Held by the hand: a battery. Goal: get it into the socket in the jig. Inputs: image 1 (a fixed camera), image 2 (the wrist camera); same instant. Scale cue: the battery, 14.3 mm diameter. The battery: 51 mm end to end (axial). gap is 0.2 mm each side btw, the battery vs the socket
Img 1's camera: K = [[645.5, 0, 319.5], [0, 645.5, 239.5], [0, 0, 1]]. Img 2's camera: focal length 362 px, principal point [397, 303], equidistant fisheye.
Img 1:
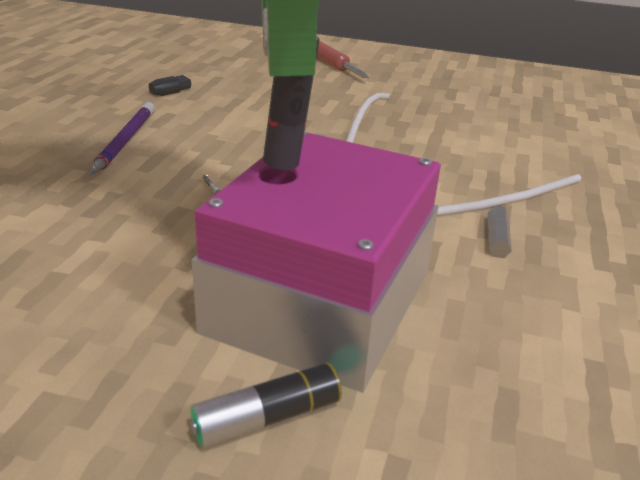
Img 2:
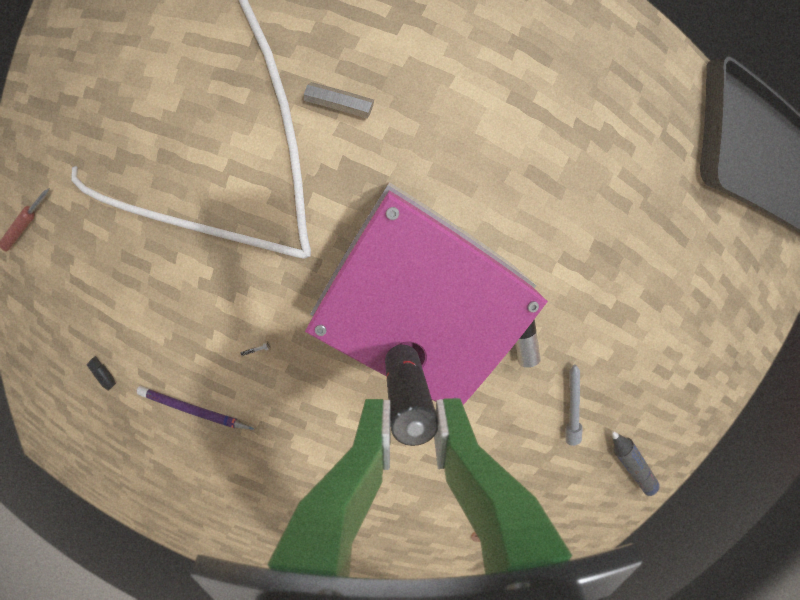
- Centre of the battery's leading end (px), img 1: [280, 161]
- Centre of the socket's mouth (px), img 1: [277, 174]
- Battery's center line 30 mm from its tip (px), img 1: [291, 89]
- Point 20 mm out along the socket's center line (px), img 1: [278, 126]
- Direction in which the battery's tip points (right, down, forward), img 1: [-0.16, 0.80, 0.58]
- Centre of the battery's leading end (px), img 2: [402, 360]
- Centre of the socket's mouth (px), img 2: [408, 358]
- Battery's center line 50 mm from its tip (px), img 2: [415, 427]
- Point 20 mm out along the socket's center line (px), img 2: [409, 383]
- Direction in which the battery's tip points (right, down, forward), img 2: [-0.07, -0.26, 0.96]
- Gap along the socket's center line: 4.2 mm
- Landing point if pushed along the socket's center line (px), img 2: [401, 355]
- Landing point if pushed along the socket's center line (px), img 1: [280, 171]
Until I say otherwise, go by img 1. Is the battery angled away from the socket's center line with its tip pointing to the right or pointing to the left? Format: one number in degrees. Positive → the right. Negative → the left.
-6.5
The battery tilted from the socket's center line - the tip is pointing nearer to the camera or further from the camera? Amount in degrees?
Further, 2.9 degrees
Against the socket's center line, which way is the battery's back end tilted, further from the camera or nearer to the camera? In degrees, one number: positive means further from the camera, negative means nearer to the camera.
-2.9
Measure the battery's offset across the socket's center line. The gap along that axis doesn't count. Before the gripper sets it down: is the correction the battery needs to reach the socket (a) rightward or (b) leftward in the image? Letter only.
b
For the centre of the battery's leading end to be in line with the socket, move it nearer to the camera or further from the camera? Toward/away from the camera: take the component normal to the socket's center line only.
Nearer
